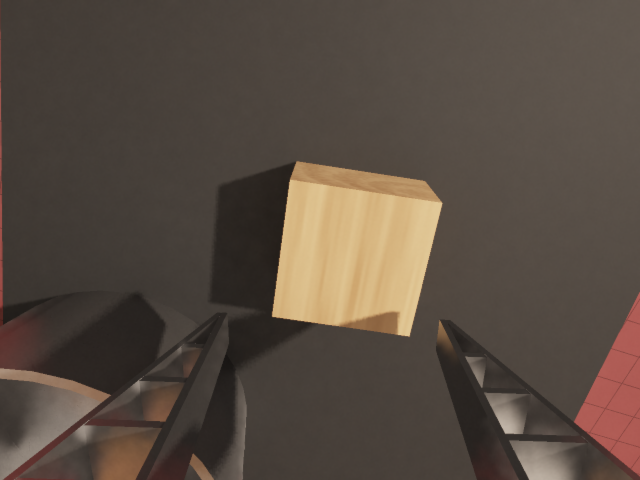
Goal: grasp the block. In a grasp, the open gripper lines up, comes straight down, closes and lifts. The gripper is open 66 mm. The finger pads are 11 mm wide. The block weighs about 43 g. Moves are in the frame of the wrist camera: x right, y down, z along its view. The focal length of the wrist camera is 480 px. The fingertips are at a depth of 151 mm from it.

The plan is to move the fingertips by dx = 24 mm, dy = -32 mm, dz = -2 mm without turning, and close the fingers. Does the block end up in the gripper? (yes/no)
no

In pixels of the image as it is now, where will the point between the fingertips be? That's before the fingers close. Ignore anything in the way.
(409, 230)

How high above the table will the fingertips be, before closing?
35 mm

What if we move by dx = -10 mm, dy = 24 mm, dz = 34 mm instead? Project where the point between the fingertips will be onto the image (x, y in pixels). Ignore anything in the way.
(305, 376)

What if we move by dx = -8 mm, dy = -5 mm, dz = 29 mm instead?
(309, 303)
